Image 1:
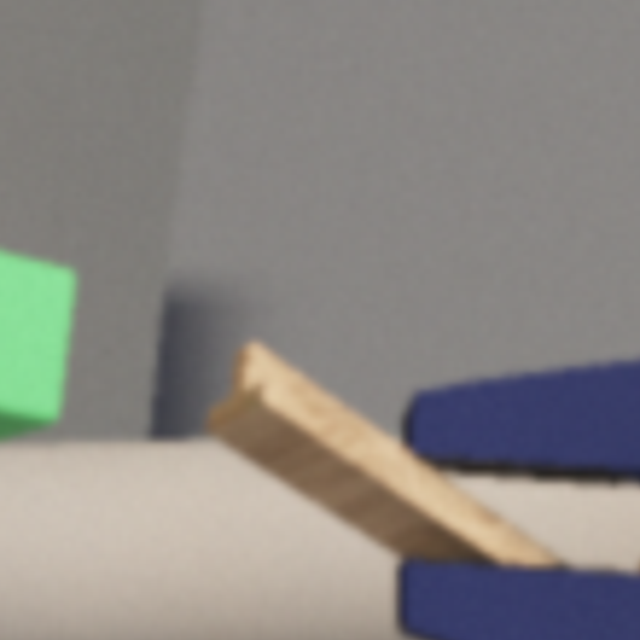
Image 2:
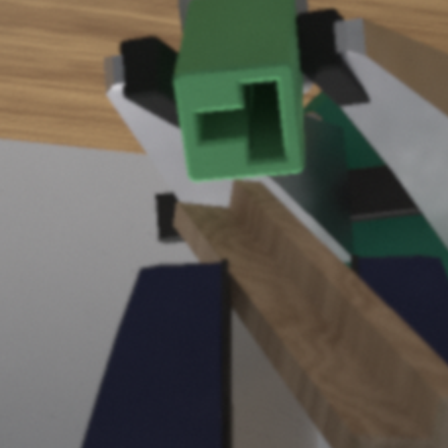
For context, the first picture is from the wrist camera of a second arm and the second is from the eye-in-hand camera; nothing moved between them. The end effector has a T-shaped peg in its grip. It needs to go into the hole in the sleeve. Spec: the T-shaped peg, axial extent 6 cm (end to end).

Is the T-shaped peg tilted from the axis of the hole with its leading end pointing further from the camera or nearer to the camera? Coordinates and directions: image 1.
nearer

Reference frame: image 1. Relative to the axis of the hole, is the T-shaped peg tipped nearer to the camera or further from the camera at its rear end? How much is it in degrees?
4.4 deg further
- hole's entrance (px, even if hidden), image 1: (35, 359)
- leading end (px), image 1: (238, 380)

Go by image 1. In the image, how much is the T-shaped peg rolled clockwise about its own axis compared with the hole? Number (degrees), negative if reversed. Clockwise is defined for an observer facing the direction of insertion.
17.0
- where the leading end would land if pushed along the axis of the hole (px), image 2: (223, 135)
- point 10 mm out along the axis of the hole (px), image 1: (130, 381)
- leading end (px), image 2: (214, 216)
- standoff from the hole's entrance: 20.9 mm

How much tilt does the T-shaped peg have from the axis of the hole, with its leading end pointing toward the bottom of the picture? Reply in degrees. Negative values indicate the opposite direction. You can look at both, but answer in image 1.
-17.6

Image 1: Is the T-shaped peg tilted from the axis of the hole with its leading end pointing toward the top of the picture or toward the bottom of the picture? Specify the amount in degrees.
17.6 deg up
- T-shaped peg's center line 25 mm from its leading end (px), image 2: (275, 291)
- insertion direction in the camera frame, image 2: [0.03, -0.48, 0.88]
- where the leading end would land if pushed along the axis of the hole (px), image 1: (43, 334)
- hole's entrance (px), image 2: (239, 124)

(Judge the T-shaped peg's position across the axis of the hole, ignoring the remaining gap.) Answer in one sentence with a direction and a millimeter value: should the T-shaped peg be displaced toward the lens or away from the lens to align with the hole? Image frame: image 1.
It should be displaced 0.6 mm away from the lens.

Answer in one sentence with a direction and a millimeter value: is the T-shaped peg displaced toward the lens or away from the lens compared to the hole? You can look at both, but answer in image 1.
It is displaced 0.6 mm toward the lens.

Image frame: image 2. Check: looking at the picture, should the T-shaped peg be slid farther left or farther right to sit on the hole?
Farther right

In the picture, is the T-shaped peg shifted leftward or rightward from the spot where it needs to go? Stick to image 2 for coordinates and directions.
It's shifted leftward.
